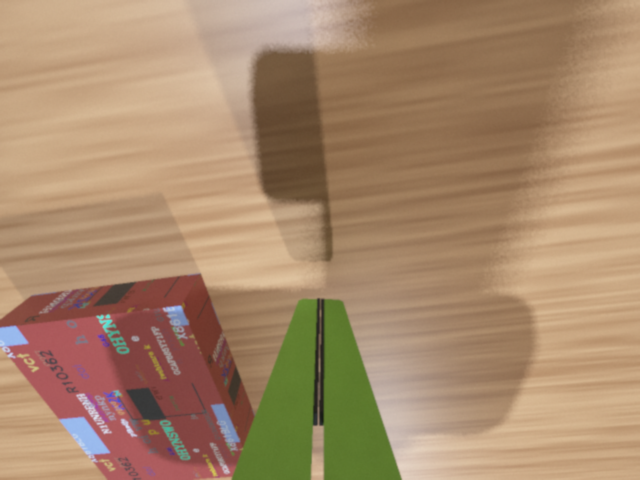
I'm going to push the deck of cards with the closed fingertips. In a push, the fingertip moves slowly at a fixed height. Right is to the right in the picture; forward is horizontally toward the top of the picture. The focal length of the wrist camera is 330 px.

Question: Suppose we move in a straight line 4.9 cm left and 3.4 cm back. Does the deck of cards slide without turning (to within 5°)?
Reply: Yes
